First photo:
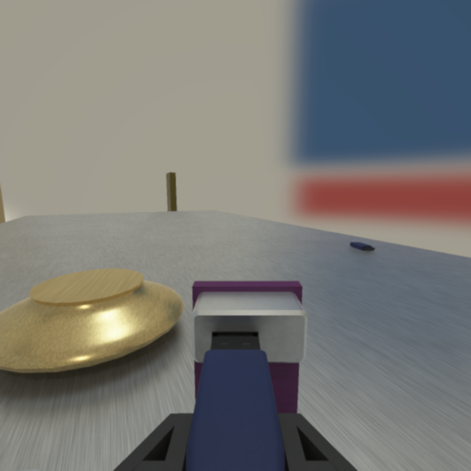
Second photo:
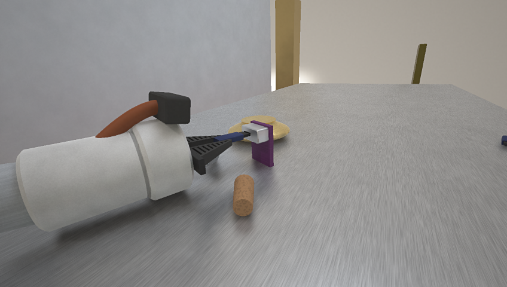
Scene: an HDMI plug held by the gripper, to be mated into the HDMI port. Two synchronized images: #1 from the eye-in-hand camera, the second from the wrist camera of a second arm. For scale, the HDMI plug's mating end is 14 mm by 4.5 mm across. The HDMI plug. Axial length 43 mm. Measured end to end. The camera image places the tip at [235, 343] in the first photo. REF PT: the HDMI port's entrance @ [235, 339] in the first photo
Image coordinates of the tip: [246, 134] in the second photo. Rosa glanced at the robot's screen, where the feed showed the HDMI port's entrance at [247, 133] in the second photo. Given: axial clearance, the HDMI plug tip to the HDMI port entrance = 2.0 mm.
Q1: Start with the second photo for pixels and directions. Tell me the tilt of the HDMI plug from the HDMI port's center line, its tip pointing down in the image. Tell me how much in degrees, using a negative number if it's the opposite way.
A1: 0

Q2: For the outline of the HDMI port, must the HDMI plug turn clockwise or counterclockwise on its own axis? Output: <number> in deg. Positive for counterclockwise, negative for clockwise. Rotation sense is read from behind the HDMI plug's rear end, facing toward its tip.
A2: 0
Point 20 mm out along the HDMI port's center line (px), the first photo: [235, 383]
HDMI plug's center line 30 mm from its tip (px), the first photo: [235, 426]
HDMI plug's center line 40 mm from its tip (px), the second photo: [218, 140]
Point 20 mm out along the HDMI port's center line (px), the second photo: [234, 136]
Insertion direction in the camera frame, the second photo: [0.80, -0.23, 0.55]
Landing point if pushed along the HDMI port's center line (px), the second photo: [247, 133]
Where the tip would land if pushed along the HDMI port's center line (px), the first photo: [235, 339]

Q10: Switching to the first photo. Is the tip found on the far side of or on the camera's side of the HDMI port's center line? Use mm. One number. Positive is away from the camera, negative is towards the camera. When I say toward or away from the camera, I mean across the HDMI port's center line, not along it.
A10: +0.1
